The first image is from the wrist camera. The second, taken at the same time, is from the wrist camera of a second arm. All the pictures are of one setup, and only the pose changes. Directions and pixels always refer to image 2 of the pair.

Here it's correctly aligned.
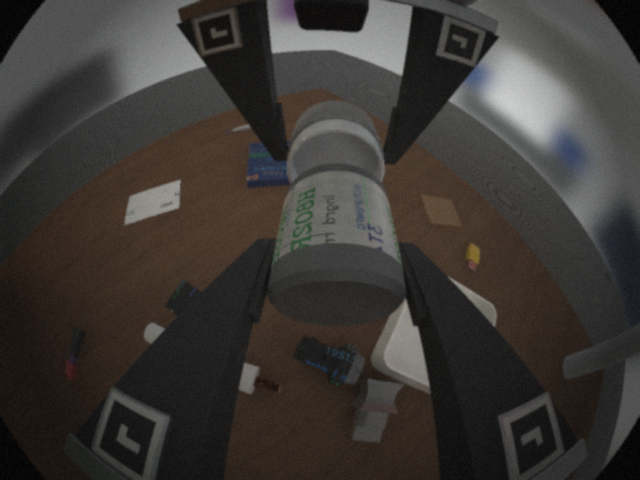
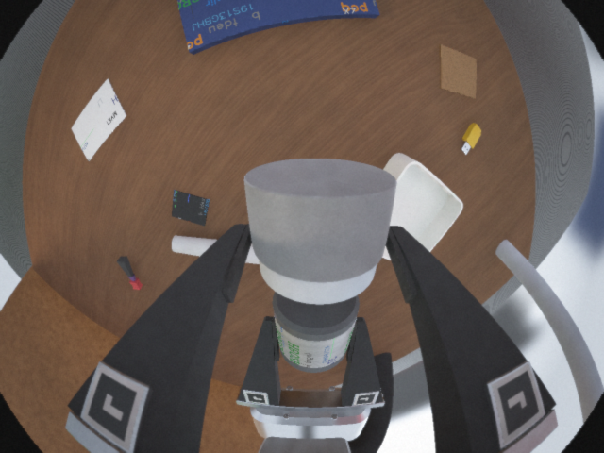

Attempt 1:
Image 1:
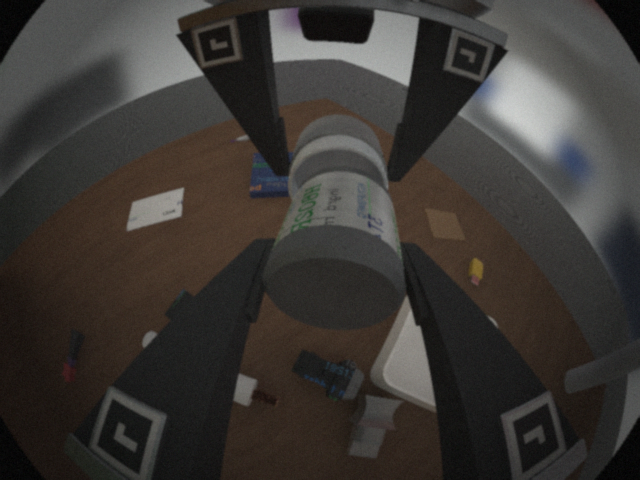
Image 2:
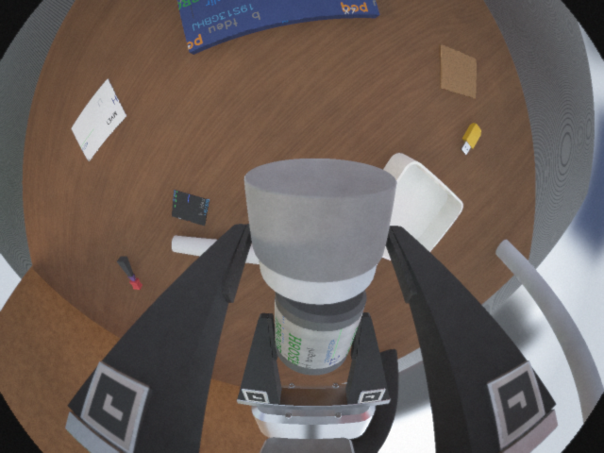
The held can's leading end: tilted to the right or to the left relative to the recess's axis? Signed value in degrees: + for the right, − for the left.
4

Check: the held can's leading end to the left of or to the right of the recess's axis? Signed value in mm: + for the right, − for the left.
2.3

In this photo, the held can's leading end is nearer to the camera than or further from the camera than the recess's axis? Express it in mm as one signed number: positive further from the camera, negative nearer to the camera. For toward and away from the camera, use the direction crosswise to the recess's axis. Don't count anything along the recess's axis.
-0.7

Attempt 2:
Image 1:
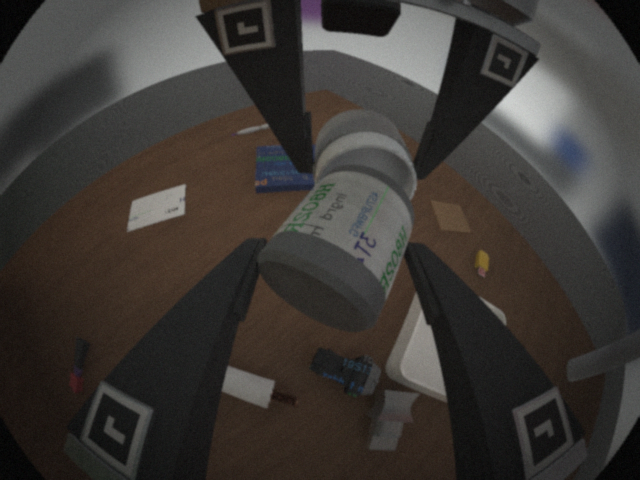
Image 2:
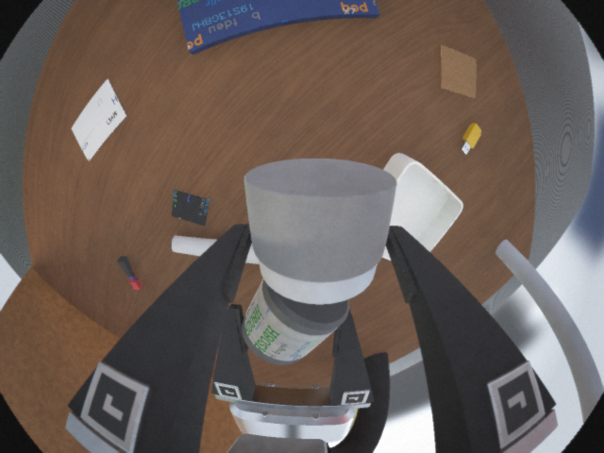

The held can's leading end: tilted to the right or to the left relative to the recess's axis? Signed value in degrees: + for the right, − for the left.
26

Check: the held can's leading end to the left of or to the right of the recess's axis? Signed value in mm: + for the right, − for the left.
-1.9

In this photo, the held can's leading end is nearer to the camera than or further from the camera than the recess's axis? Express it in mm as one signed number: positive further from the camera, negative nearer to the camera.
-1.7

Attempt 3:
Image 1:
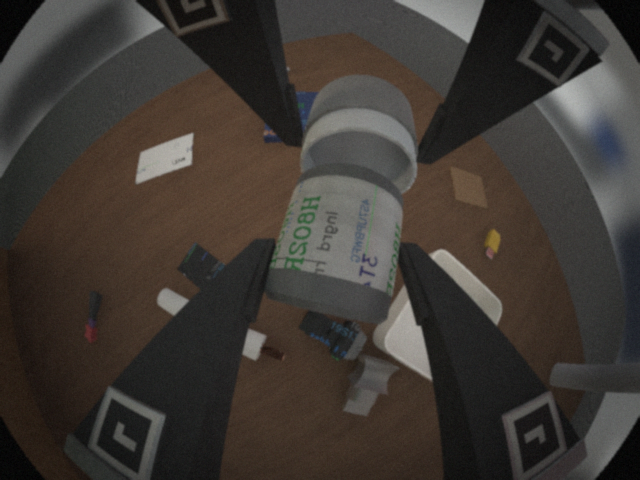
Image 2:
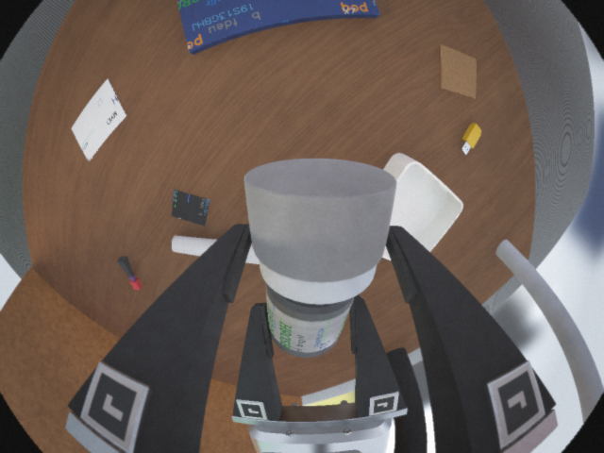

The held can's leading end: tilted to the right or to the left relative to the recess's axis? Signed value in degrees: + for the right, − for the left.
4

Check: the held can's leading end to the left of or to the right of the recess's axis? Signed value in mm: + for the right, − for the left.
-2.1

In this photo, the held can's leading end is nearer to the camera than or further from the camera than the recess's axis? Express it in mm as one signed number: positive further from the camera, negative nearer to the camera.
2.4
